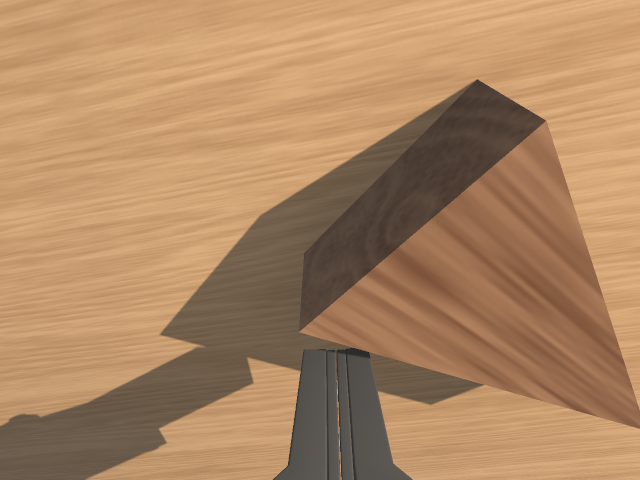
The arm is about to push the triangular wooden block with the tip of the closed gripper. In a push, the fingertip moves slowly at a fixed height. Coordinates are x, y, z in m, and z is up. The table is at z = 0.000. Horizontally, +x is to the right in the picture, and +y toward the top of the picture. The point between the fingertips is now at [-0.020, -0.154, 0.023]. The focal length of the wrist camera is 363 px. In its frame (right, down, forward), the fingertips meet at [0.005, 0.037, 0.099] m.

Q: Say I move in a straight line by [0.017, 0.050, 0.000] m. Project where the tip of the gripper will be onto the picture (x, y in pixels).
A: [431, 219]

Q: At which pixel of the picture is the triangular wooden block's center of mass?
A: [482, 282]

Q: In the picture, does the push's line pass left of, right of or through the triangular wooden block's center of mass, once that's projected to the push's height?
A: Left of it

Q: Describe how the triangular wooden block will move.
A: It slides, and turns clockwise by about 50° (seen from above).

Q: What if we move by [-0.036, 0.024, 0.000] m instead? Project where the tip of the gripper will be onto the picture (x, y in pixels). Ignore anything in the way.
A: [184, 313]
